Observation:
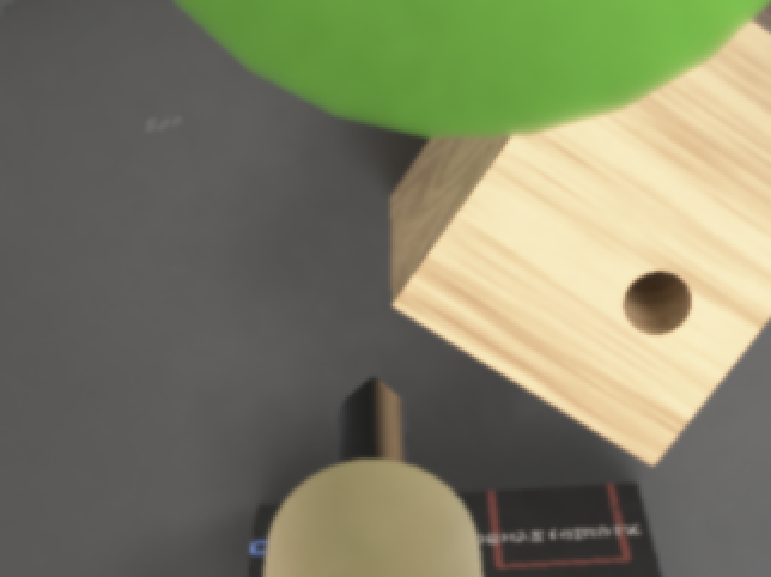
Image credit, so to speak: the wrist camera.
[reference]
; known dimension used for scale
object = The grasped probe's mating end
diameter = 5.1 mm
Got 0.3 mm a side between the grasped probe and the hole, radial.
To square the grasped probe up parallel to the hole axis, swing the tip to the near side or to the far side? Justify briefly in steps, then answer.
Tip at (373, 381)
30 mm back along its center line: (373, 555)
If it were straight, that would be at (372, 572)
The difference has a component of 15.9 px to the near side
At about 14.36 px/mm, that's 15.9 / 14.36 = 1.1 mm
Its rear end leans asin(1.1 / 30) = 2° that way, so its tip points to the far side
Answer: Near side

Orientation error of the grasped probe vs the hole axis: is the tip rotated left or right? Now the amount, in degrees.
1 degree left

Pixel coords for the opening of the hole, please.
(657, 303)

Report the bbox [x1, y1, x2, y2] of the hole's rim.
[622, 270, 692, 335]

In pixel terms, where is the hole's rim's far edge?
(661, 334)

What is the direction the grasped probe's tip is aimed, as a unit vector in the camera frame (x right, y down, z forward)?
[0.00, -0.34, 0.94]

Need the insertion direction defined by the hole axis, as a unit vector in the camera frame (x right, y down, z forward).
[0.00, -0.38, 0.93]

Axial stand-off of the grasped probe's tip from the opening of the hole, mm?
15.0 mm

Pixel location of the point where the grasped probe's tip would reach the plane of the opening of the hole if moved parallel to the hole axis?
(373, 308)
